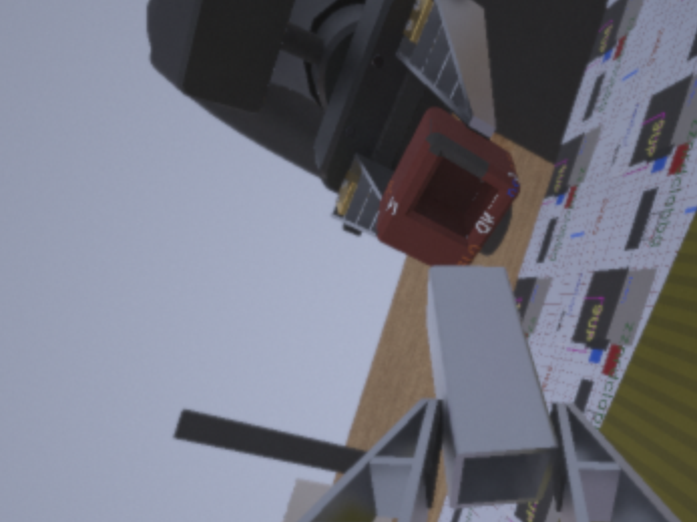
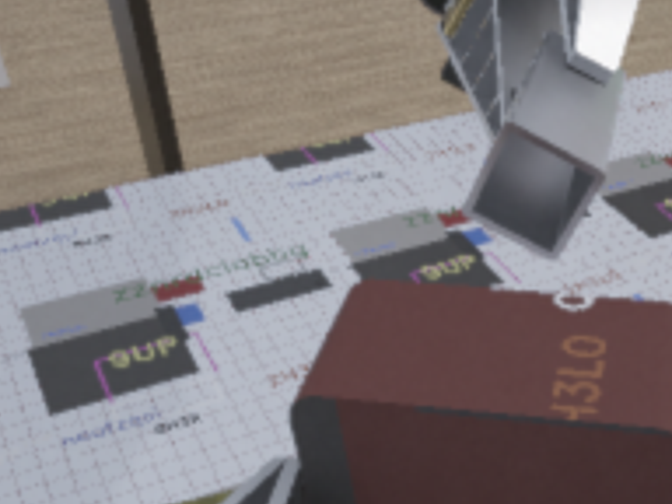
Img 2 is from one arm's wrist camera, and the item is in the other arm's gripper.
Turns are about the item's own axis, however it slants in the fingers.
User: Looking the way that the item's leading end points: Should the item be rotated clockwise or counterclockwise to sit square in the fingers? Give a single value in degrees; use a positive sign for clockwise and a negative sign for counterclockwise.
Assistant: -7
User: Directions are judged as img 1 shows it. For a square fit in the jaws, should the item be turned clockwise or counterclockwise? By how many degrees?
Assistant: Counterclockwise, 7°
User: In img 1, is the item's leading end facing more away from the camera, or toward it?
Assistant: Away
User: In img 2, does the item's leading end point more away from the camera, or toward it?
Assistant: Toward
